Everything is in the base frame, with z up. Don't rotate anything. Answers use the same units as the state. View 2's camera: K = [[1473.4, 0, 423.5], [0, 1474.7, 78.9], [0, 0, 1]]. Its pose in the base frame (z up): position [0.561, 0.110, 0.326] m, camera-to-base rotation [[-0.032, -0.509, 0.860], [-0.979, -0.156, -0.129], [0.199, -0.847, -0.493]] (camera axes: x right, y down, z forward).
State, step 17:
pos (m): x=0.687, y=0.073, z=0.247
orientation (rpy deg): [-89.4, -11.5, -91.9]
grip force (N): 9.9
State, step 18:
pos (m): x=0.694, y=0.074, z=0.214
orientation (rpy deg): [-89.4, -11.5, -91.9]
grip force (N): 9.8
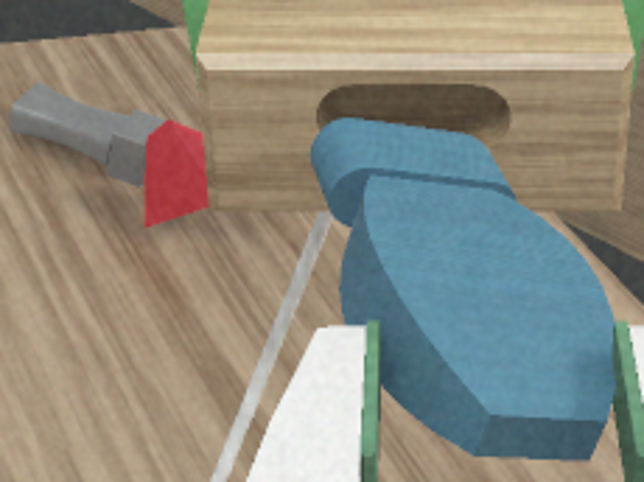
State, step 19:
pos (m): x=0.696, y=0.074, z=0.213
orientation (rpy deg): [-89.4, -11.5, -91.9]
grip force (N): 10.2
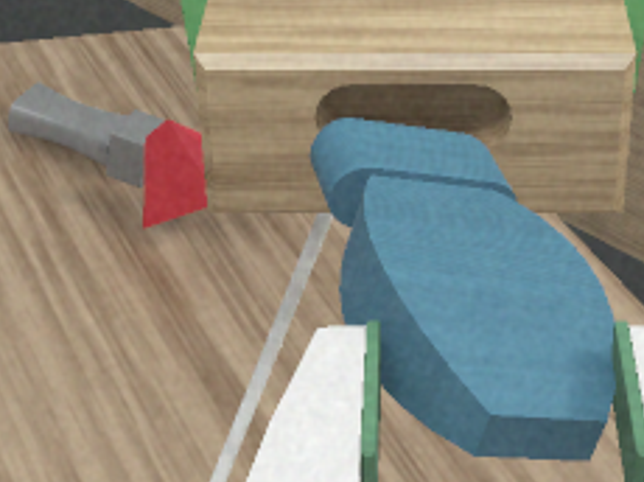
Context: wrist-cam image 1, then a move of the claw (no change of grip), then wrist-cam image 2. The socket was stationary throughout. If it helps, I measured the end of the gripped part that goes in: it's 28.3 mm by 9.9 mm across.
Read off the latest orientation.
[-89.4, -11.5, -91.9]
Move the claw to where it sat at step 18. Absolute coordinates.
x=0.694, y=0.074, z=0.214
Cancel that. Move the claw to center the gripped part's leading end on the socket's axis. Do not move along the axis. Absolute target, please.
x=0.696, y=0.072, z=0.211
